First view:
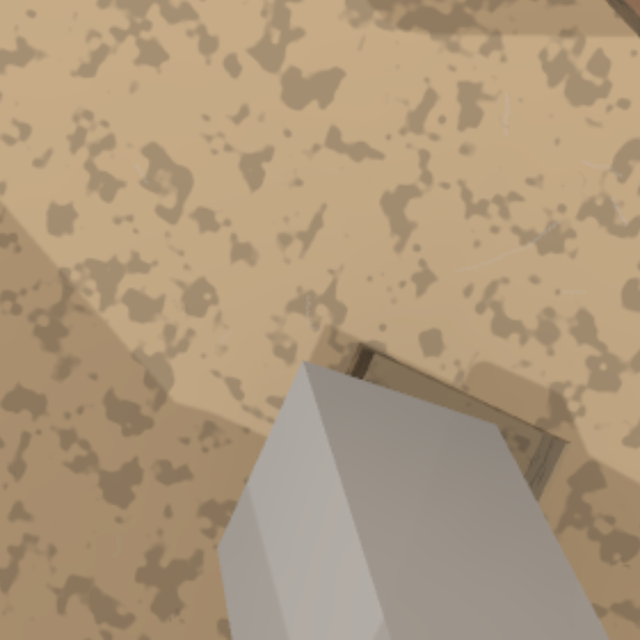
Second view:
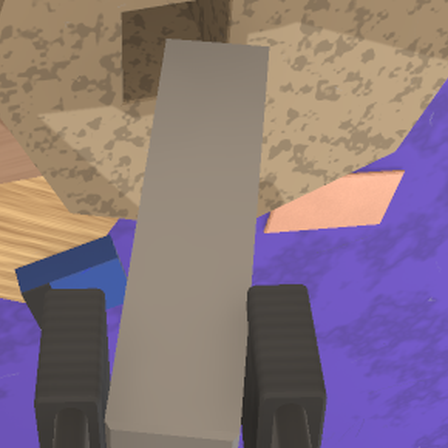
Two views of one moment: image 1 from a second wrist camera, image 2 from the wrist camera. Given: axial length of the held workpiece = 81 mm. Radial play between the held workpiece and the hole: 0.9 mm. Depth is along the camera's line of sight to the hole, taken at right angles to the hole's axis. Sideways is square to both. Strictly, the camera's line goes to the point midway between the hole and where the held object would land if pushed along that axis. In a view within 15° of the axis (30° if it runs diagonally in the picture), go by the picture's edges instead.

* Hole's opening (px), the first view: [417, 494]
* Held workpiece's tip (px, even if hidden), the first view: [356, 480]
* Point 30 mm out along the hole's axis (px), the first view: [360, 635]
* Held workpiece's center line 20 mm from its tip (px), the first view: [400, 614]
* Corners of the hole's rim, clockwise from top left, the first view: [361, 348], [565, 445], [473, 639], [273, 542]
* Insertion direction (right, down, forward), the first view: [0.11, -0.10, 0.99]
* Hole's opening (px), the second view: [175, 51]
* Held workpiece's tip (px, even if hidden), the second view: [215, 81]
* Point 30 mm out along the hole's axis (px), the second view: [224, 167]
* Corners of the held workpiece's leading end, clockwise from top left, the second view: [171, 40], [264, 47], [256, 121], [169, 114]
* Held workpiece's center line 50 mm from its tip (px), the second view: [190, 293]
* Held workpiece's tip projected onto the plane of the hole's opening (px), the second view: [202, 54]
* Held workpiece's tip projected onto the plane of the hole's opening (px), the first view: [371, 452]
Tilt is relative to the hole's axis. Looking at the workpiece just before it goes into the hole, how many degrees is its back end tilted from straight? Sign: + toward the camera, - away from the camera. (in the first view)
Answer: -2°
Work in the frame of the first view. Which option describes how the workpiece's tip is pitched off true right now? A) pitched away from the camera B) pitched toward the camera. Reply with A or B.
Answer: B
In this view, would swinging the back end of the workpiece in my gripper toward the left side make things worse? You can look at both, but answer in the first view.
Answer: No
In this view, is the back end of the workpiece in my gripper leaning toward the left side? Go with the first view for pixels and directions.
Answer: No
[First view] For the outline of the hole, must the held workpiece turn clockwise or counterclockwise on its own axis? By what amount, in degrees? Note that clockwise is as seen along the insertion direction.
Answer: 0 degrees
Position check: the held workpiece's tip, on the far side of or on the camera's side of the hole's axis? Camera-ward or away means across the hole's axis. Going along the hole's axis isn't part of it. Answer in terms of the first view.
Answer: Camera's side
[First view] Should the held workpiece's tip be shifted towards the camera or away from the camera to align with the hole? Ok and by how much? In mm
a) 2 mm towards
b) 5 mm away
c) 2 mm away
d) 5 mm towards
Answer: c
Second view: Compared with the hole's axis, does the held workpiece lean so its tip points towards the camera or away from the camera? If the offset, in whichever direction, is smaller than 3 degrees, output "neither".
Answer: Away
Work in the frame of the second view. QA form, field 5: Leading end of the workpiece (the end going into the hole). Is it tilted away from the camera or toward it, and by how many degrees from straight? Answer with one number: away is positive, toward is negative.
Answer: 10°
